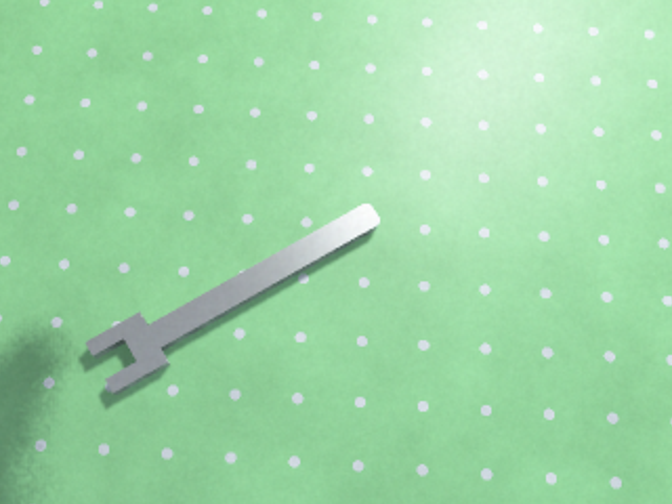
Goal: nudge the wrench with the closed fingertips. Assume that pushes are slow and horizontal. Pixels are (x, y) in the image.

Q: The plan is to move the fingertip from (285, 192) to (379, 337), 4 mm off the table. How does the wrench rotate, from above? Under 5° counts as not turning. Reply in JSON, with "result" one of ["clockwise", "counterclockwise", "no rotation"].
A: {"result": "clockwise"}
